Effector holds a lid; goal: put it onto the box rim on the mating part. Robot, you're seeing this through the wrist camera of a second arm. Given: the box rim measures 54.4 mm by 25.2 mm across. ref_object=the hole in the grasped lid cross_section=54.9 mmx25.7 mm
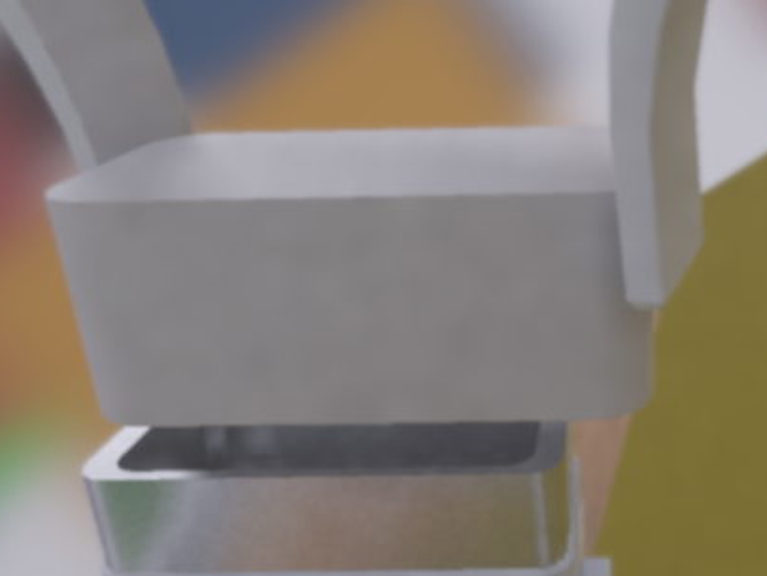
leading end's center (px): [397, 357]
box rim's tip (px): [346, 418]
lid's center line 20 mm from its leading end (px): [379, 195]
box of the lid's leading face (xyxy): [77, 302, 657, 429]
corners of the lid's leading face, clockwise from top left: [77, 429], [204, 309], [640, 302], [657, 421]
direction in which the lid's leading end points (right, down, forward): [0.02, 0.93, 0.36]
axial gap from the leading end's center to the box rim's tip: 8.2 mm
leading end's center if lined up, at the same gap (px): [338, 358]
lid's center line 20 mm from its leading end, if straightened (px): [378, 193]
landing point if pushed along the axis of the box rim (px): [405, 418]

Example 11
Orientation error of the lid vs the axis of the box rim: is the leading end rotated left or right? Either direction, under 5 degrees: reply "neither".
neither

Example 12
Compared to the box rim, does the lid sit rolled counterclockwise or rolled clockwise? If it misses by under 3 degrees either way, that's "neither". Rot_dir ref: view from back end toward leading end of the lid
neither

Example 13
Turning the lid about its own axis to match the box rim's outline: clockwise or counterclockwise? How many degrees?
clockwise, 1 degree

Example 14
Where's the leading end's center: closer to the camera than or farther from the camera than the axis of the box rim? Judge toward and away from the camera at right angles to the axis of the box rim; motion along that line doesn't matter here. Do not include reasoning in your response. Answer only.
closer

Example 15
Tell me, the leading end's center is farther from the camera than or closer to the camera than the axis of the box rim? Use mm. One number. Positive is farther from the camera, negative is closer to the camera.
-2.3

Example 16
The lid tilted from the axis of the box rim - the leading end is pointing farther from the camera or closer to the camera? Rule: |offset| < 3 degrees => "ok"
ok

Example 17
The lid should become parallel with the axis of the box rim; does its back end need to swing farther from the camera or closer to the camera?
farther

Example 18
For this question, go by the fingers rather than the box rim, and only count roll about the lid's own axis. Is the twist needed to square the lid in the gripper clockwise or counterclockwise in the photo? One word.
clockwise

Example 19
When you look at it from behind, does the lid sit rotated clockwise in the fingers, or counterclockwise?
counterclockwise

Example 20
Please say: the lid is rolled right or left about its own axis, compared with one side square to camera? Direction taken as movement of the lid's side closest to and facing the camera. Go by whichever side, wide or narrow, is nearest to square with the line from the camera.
left

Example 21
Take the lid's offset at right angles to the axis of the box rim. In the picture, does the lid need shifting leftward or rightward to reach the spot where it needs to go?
It needs shifting leftward.
